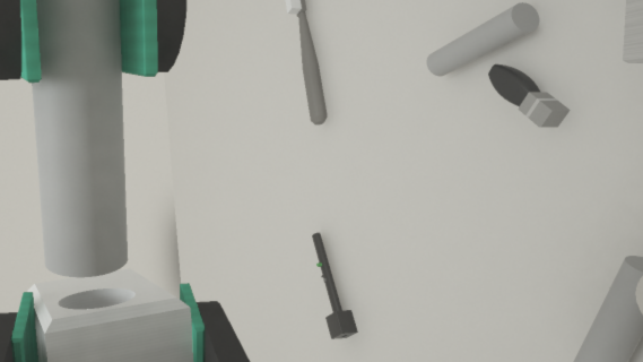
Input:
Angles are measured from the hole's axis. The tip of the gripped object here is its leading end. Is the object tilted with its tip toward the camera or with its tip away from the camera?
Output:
It's tilted 12.9° with its tip away from the camera.
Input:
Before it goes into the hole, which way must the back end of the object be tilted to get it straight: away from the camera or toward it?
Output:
The back end must be tilted 12.9° away from the camera.
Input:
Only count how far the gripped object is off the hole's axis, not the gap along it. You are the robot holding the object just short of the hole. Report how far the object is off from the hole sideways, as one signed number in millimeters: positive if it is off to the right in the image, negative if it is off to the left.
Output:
-1.1 mm
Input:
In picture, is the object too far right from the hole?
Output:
No
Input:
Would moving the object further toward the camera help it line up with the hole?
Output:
No
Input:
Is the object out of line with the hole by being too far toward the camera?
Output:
Yes
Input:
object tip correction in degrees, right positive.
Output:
2.9
